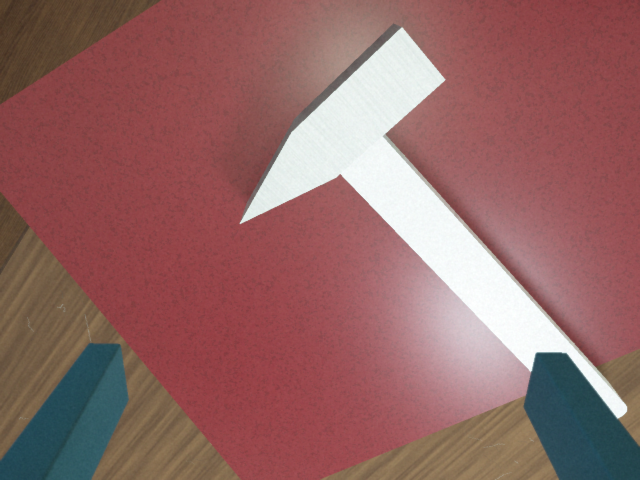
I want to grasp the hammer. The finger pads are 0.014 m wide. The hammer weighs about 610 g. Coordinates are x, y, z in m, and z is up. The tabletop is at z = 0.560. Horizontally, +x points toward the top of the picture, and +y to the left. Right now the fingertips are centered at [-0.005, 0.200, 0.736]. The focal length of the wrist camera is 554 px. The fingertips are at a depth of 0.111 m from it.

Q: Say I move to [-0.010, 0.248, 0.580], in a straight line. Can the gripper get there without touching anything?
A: No

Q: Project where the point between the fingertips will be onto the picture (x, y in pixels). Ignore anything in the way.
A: [219, 170]

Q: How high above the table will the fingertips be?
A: 0.020 m

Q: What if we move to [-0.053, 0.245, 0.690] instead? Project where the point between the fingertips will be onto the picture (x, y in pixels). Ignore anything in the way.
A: [182, 406]

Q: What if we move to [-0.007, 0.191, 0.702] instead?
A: [363, 296]

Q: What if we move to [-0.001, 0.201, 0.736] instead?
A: [322, 357]

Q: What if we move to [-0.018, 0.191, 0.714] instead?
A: [361, 362]

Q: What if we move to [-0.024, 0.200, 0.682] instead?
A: [325, 312]

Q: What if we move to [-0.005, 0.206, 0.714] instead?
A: [301, 317]

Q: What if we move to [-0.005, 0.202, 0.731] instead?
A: [318, 361]
